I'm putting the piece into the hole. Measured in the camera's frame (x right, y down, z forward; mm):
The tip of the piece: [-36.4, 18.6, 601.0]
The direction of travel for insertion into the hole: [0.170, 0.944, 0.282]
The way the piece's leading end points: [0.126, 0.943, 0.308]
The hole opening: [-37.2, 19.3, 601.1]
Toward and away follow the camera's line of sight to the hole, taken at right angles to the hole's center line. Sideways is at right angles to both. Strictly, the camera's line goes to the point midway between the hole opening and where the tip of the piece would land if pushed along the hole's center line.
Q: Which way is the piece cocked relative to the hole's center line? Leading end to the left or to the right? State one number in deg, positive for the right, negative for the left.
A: -2

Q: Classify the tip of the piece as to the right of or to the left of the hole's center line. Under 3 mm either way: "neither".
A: neither

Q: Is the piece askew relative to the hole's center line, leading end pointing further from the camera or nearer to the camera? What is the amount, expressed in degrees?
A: 2 degrees further
